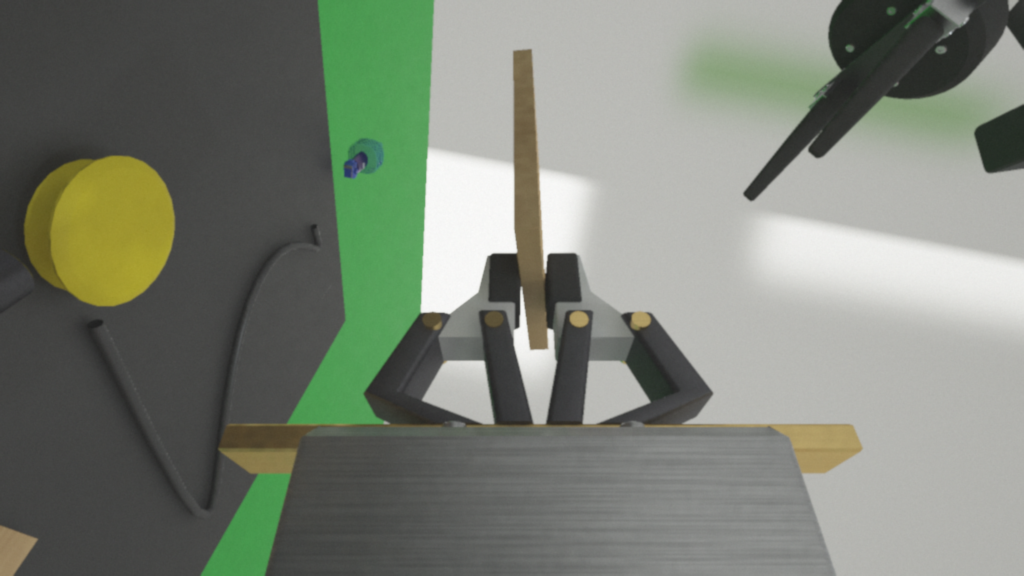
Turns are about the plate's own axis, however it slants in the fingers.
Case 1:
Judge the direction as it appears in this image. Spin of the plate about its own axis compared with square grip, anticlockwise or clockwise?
Anticlockwise

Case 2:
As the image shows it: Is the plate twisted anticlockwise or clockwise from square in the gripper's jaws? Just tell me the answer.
Anticlockwise
